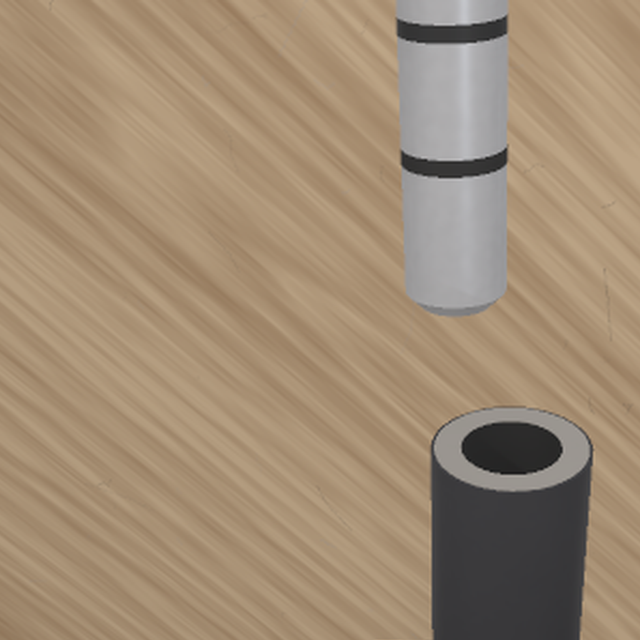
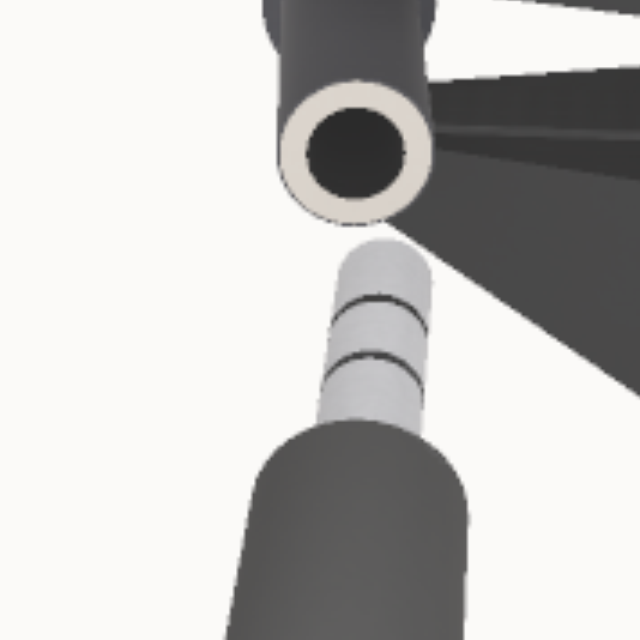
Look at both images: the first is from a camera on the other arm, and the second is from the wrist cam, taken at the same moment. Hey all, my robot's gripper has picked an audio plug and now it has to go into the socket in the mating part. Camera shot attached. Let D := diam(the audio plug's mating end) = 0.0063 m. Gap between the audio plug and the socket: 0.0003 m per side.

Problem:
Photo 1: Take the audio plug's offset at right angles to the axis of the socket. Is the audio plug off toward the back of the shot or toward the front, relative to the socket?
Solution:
Toward the front

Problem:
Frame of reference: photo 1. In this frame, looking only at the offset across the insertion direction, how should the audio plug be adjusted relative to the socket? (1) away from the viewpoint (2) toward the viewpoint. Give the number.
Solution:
1

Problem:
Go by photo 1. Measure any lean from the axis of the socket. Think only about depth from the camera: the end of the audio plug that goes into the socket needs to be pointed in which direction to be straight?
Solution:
Away from the camera

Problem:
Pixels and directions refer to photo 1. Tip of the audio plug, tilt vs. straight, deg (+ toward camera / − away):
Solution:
4°

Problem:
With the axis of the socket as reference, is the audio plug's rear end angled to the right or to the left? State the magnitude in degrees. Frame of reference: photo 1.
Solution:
1 degree left

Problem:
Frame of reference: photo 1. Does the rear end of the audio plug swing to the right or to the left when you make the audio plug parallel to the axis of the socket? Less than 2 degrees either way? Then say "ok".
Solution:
ok
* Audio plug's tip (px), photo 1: (455, 303)
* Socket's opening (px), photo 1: (511, 447)
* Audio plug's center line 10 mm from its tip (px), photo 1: (453, 145)
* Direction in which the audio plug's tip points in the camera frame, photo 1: [0.03, 0.85, 0.52]
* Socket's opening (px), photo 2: (355, 153)
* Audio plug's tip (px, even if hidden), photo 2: (385, 275)
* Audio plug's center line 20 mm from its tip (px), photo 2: (368, 424)
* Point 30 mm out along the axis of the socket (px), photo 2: (364, 348)
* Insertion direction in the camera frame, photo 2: [0.04, -0.52, 0.85]
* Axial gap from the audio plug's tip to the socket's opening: 12 mm
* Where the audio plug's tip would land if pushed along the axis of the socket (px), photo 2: (380, 203)
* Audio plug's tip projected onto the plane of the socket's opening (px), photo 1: (455, 461)
